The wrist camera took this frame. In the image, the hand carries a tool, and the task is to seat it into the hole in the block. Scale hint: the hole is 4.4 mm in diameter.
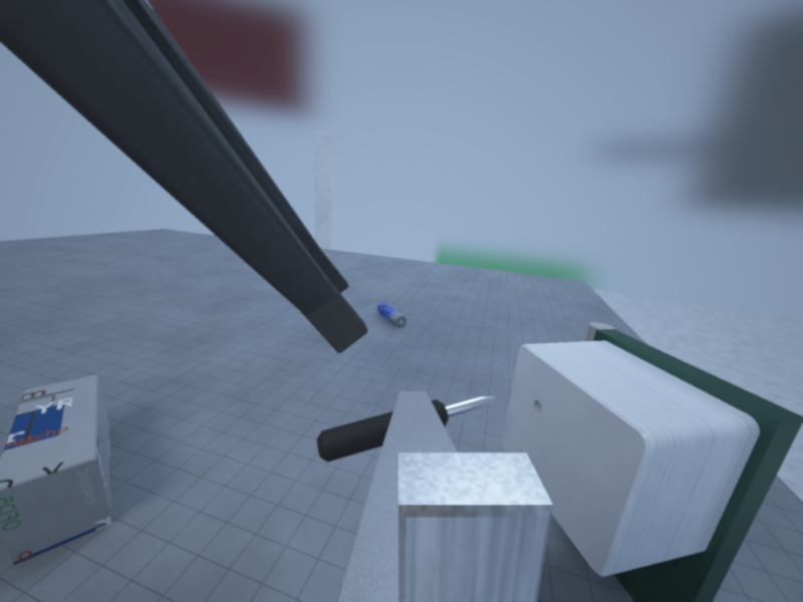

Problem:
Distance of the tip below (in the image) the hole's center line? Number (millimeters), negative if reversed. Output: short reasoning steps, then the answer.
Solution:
Tip at [496, 397], hole at [537, 406]
Gap along the axis ≈ 12.3 mm
Pushed straight in, it lands at [525, 394]
Its miss has a component of 12.8 px toward the top of the picture
Scale that way ≈ 2.83 px/mm
Offset = 12.8 / 2.83 = 4.5 mm
=> -4.5
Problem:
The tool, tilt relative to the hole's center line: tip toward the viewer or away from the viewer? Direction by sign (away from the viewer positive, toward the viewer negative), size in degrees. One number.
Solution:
-6
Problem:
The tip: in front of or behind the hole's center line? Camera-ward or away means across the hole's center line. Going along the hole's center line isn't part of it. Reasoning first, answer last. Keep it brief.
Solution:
Tip at [496, 397], hole at [537, 406]
Gap along the axis ≈ 12.3 mm
Pushed straight in, it lands at [525, 394]
Its miss has a component of 9.6 px away from the viewer
Scale that way ≈ 1.59 px/mm
Offset = 9.6 / 1.59 = 6.0 mm
=> Behind
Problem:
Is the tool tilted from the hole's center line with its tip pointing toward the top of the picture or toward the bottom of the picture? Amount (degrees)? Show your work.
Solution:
Tip at [496, 397]
50 mm back along its center line: [367, 434]
If it were straight, that would be at [365, 408]
The difference has a component of 25.7 px toward the bottom of the picture
At about 3.08 px/mm, that's 25.7 / 3.08 = 8.3 mm
Its back end leans asin(8.3 / 50) = 10° that way, so its tip points toward the top of the picture
=> Up, 10 degrees
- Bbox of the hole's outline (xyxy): [533, 400, 541, 412]
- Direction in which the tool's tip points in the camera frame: [0.96, -0.20, 0.19]
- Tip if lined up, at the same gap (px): [507, 409]
